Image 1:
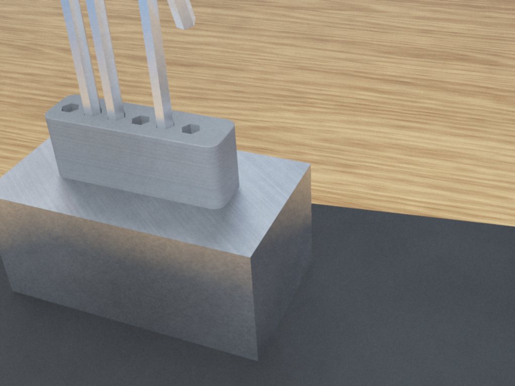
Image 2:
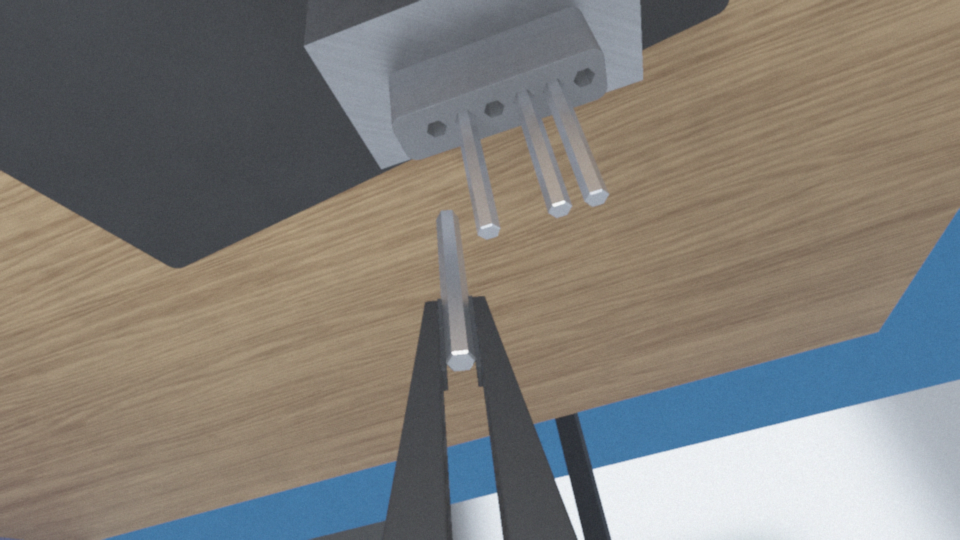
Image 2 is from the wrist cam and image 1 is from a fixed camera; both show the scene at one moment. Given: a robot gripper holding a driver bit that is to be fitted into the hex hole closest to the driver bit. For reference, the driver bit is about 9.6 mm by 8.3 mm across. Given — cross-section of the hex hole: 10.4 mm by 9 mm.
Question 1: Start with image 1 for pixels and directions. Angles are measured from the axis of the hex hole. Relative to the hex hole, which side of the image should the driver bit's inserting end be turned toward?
Left
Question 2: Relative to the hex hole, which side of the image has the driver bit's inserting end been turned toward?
Right
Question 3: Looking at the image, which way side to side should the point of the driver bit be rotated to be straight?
Left
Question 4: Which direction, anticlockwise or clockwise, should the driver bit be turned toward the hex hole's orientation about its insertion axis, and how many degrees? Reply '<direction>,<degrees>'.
anticlockwise,16
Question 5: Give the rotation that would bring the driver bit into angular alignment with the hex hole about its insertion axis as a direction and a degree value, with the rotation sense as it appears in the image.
anticlockwise 16 deg
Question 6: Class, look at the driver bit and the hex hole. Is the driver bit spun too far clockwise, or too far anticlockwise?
clockwise
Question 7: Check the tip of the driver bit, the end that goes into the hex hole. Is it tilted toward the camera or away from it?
Away from it
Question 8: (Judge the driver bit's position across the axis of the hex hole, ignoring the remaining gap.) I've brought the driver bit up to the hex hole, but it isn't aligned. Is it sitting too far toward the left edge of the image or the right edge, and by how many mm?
The right edge, 4 mm
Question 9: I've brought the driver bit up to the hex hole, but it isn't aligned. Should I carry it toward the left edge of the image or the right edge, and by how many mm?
The left edge, 4 mm
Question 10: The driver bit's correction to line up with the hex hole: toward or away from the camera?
Toward
